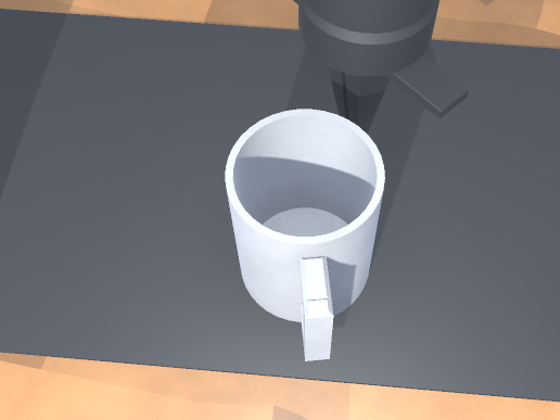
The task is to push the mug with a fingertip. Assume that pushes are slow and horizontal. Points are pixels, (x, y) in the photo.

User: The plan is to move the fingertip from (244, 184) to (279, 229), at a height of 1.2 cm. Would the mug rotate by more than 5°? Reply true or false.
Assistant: false
